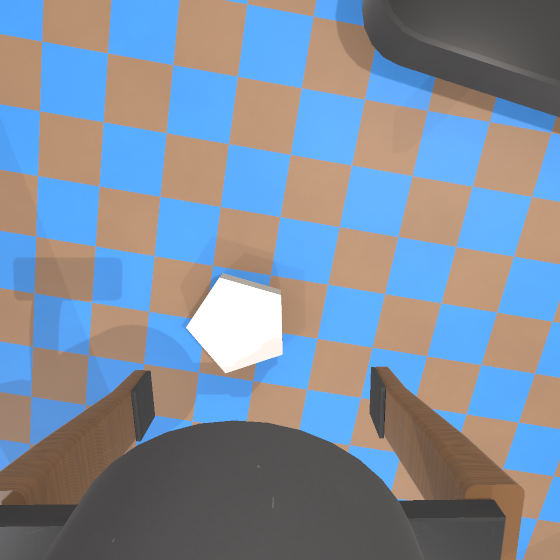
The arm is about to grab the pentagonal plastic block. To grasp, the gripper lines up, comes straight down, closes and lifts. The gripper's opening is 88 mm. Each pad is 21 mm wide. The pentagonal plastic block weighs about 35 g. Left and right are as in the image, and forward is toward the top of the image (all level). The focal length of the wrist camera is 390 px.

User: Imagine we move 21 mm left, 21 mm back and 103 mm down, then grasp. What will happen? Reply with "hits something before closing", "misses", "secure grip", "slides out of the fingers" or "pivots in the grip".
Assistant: secure grip

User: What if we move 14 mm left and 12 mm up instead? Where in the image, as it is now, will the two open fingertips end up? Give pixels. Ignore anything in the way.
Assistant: [105, 409] and [339, 405]

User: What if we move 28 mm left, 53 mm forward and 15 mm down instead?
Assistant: [87, 258] and [299, 254]
